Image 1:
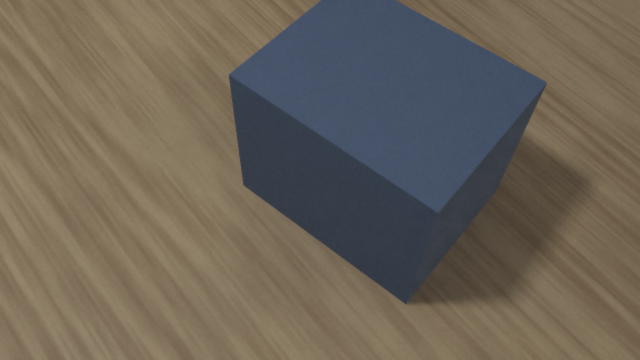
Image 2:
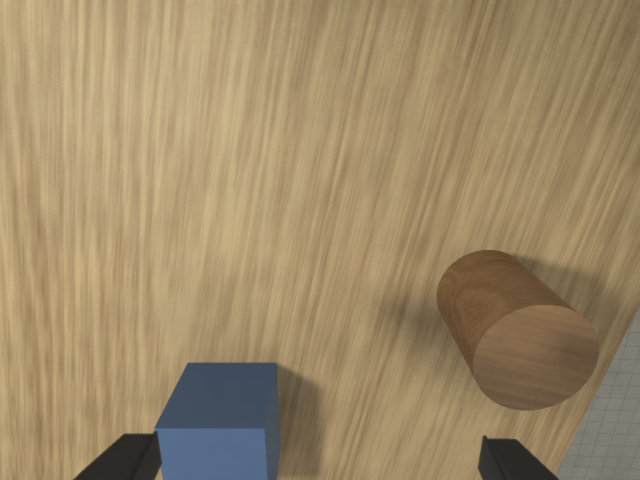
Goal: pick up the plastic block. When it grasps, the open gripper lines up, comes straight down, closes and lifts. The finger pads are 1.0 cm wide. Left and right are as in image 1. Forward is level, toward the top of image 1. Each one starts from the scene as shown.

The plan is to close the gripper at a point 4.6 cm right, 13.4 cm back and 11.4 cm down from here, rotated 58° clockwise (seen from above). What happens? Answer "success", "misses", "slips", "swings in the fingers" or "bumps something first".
slips

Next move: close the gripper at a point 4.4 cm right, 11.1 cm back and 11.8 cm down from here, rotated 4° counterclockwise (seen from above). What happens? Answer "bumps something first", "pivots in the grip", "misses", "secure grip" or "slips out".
secure grip

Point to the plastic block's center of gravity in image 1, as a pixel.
[378, 139]
